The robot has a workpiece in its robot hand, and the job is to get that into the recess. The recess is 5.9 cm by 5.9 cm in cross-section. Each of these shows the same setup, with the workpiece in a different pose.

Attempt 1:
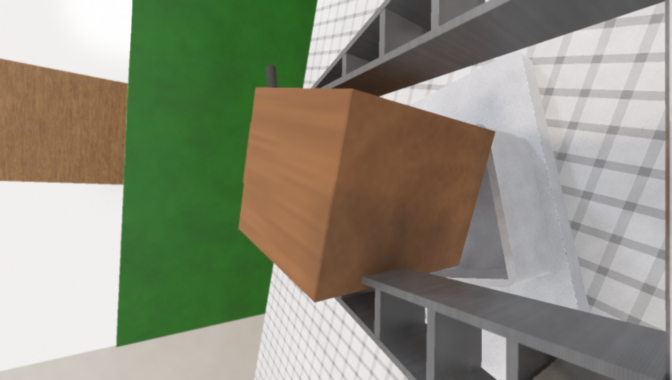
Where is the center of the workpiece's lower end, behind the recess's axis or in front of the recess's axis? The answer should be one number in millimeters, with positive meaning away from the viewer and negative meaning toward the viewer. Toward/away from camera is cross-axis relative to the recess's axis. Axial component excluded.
1.4
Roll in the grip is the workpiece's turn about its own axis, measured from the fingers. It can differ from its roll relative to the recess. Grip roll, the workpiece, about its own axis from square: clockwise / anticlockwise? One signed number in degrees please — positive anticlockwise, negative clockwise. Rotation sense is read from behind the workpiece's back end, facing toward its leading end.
-15
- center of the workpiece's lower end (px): (420, 184)
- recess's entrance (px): (430, 212)
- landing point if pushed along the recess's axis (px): (428, 184)

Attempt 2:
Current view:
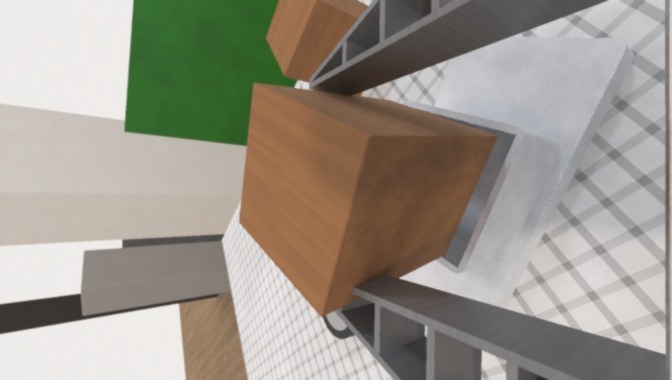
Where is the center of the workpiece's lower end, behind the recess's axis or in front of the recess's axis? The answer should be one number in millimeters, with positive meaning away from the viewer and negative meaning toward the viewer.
2.0
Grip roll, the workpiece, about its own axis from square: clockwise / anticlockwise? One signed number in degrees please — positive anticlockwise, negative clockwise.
-26
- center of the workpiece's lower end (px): (416, 173)
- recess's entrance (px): (428, 179)
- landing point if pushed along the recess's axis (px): (425, 174)

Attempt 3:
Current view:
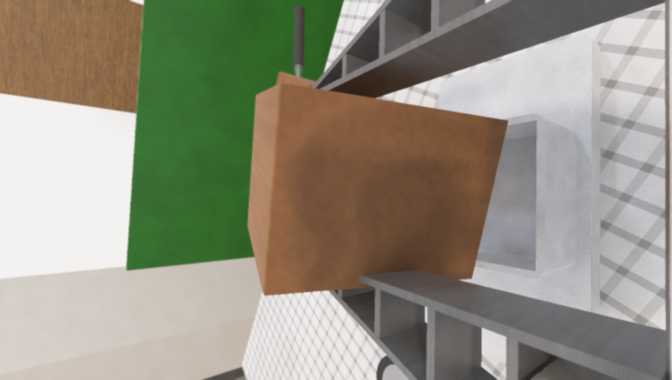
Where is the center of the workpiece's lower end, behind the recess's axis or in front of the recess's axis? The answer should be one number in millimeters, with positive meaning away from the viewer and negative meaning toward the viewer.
-2.1
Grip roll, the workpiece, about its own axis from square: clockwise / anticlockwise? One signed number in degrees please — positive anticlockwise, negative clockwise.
-14
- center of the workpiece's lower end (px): (437, 185)
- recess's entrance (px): (465, 194)
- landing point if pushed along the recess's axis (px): (470, 187)

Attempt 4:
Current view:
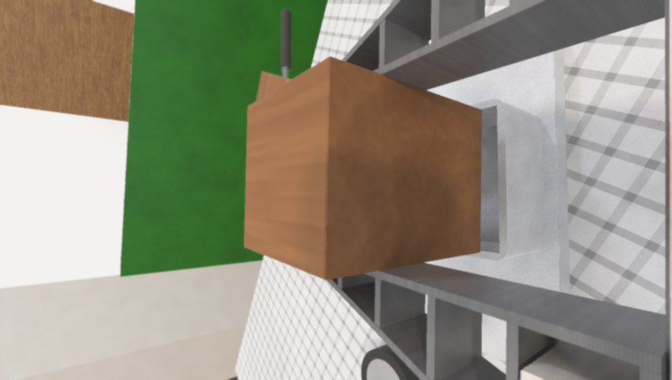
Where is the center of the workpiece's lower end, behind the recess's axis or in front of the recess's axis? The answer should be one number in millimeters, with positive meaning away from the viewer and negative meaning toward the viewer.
-0.8
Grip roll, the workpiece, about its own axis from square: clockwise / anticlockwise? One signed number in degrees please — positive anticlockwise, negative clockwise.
0
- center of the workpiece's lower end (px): (422, 182)
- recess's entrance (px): (434, 182)
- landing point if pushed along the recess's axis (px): (436, 183)

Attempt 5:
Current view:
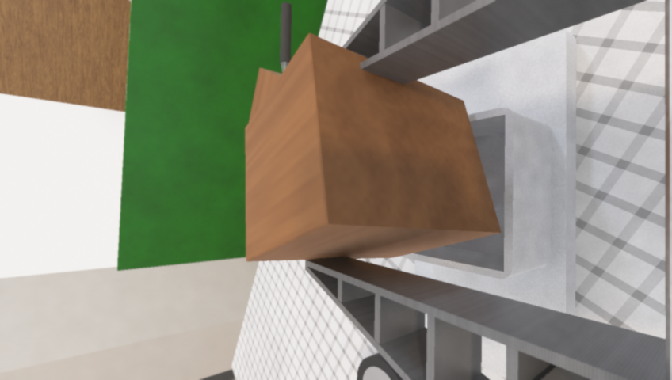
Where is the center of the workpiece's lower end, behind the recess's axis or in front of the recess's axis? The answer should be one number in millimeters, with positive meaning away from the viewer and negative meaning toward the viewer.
1.8
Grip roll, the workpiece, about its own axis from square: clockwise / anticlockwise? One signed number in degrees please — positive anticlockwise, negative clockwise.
19
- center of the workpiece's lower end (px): (425, 186)
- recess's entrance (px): (436, 192)
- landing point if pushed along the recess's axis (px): (433, 186)

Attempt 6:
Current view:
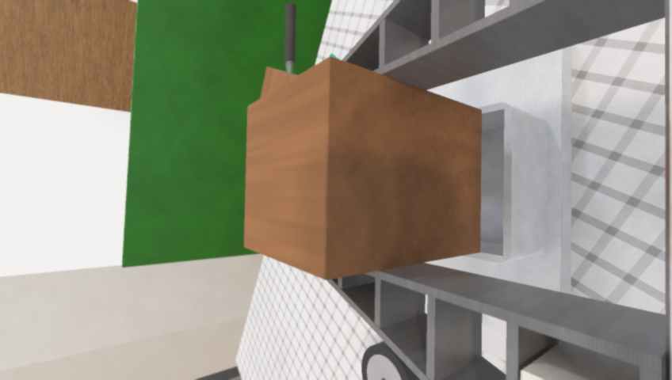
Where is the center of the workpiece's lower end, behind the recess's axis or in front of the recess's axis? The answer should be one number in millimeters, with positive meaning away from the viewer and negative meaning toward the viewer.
0.0
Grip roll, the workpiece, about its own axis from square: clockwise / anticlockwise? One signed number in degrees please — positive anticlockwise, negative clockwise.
0
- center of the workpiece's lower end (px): (422, 182)
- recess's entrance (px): (439, 183)
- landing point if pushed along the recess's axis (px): (439, 183)

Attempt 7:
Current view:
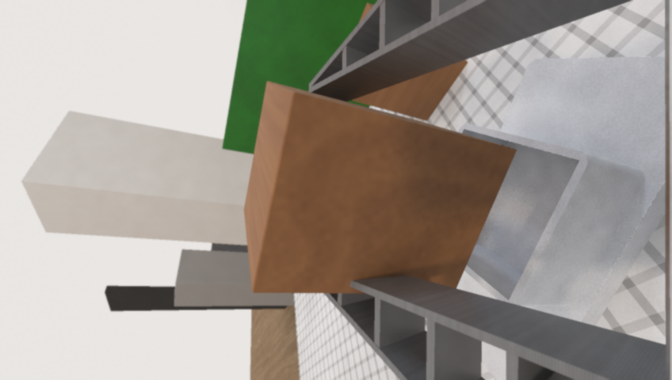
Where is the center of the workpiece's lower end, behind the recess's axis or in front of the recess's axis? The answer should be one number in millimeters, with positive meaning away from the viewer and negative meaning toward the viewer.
-1.9
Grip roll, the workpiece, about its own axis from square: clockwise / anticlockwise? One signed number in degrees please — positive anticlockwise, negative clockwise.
-22
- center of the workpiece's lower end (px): (436, 196)
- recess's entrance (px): (483, 204)
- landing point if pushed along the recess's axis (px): (486, 204)
